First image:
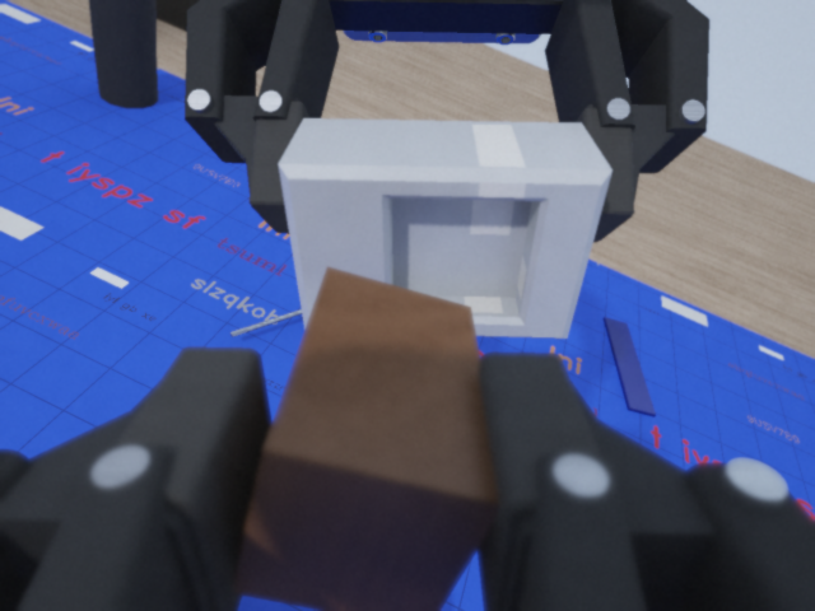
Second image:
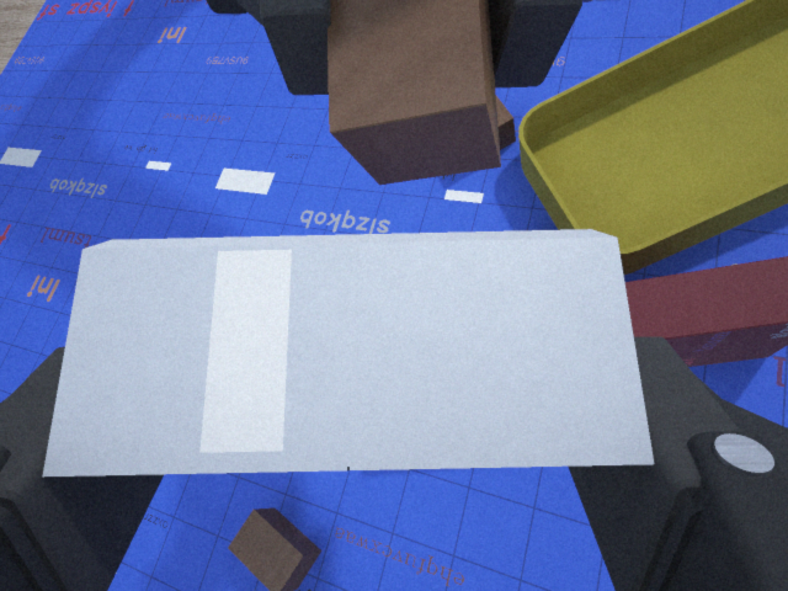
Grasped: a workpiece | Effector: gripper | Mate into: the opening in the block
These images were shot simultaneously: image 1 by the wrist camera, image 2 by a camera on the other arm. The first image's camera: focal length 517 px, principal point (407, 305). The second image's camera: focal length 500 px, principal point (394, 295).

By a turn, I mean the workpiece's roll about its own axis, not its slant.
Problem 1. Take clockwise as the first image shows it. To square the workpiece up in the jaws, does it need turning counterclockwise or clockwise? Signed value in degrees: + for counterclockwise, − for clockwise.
17
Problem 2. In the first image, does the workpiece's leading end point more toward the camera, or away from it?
Away
